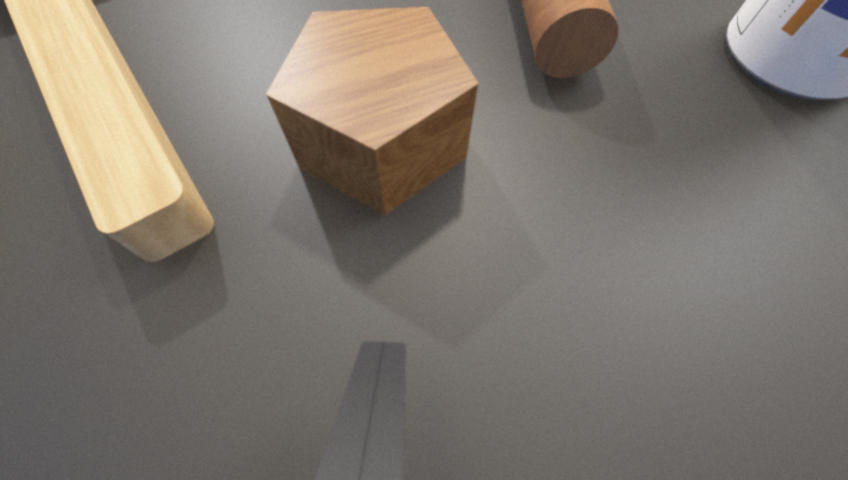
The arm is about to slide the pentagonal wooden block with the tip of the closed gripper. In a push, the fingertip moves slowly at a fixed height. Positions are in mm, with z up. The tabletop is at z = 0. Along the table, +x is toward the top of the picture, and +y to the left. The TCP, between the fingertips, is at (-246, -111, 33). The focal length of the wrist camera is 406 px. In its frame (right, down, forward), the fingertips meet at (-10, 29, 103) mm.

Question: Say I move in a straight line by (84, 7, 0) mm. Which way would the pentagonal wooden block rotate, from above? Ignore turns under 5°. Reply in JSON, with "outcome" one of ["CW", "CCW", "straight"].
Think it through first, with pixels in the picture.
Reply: The push goes from (385, 355) to (375, 106).
In the picture, it goes mostly up.
The center of mass is at (378, 107). Projected to the push's height, it's at (374, 79).
The push's line passes through the center of mass.
Pushing up, through the center of mass, slides it with almost no turn.
Answer: {"outcome": "straight"}

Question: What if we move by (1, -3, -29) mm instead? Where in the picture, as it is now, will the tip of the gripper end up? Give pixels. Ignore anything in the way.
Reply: (401, 368)

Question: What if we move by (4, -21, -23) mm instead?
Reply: (458, 357)

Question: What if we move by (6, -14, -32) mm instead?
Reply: (437, 356)

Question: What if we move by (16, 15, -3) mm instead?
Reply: (333, 298)

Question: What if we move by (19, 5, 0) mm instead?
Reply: (370, 283)

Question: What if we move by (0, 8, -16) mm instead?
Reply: (360, 366)

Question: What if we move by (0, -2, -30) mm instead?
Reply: (397, 373)
